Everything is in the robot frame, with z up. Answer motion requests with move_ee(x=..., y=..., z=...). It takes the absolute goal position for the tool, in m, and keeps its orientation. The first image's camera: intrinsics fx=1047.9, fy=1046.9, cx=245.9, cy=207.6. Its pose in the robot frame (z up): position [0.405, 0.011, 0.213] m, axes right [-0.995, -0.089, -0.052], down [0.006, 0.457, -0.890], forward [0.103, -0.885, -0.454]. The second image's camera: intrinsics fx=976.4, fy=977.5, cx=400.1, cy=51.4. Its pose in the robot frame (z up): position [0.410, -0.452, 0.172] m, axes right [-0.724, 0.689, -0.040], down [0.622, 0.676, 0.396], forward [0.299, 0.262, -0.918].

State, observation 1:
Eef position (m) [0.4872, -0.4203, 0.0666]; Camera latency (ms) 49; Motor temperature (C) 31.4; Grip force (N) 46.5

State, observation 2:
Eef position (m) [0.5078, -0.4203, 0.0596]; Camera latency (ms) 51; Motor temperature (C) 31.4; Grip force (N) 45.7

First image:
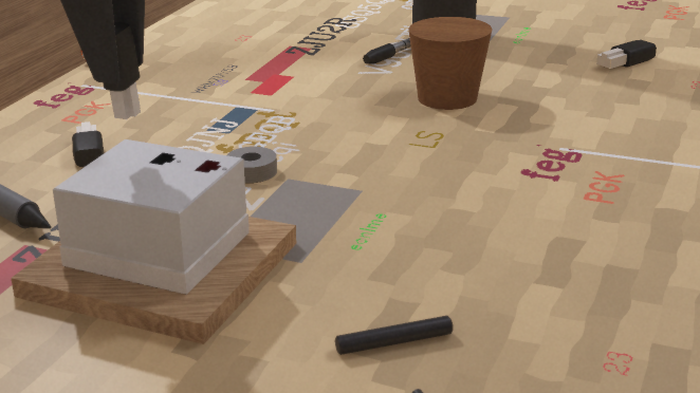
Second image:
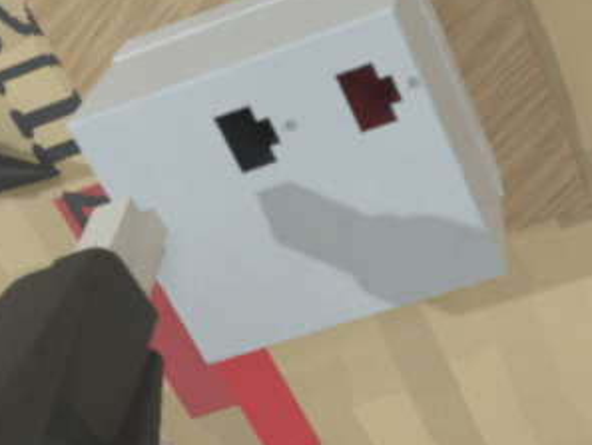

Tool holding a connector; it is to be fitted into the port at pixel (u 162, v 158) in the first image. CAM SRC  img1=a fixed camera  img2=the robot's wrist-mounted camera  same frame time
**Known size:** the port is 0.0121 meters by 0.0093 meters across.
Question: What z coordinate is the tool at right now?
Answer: 0.0596 m
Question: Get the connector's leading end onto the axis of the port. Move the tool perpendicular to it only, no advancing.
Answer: move_ee(x=0.4927, y=-0.4139, z=0.0596)
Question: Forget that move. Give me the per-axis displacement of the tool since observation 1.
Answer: [0.0206, 0.0000, -0.0070]
